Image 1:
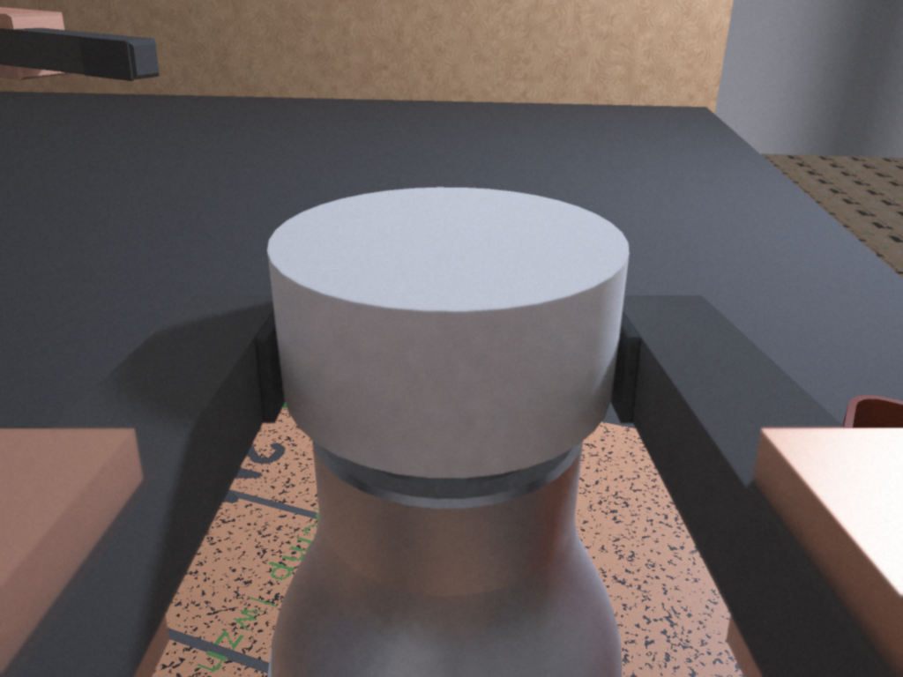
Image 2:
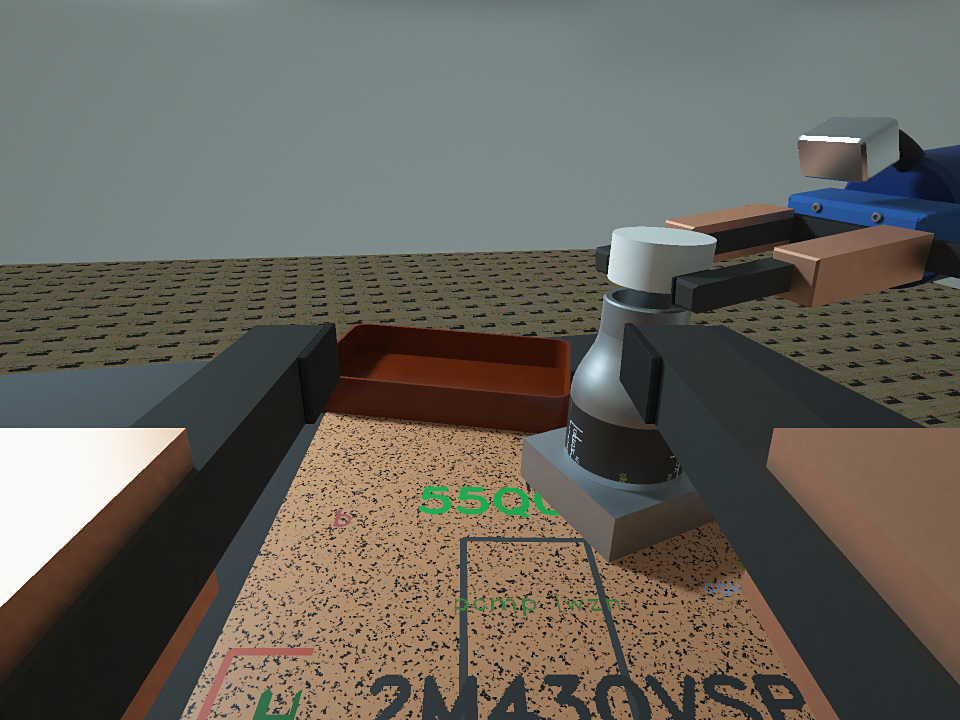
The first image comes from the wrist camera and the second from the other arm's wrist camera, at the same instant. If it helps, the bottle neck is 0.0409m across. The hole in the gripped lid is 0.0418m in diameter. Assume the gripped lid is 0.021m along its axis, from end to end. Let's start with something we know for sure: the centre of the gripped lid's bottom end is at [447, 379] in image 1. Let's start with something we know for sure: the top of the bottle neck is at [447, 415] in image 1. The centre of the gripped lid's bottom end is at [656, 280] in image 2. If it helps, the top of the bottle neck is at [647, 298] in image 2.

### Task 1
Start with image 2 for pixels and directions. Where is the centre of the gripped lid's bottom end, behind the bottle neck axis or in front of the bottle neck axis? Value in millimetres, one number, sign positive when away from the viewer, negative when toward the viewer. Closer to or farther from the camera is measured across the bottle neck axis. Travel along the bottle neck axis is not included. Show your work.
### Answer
Image 2: lower end at [656, 280], bottle neck at [647, 298]
Image 1: lower end at [447, 379], bottle neck at [447, 415]
Let g be the gap along the axis, d the offset away from image 2's camera, and s the offset to the right in image 2
s ≈ 2.7 mm
In image 2 it looks 8.6 mm out along the axis: 0.96 g + 0.26 d = 8.6
In image 1 it looks 0.0 mm across the axis (right is positive): 0.77 d - 0.64 s = 0.0
Solving: g = 8.4 mm, d = 2.2 mm
Answer: 2.2
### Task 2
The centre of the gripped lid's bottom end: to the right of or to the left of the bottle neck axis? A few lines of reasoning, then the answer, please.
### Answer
Lower end at [656, 280], bottle neck at [647, 298]
Gap along the axis ≈ 8.3 mm
Pushed straight on, it lands at [653, 298]
Its miss has a component of 6.0 px to the right
Scale that way ≈ 2.19 px/mm
Offset = 6.0 / 2.19 = 2.7 mm
Answer: Right
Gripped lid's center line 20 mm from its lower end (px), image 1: [448, 245]
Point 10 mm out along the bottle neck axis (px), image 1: [447, 357]
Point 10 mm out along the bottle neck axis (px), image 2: [650, 277]
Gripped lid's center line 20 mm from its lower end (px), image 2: [663, 238]
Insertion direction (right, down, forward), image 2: [-0.03, 0.92, 0.39]
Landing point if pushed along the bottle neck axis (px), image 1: [447, 428]
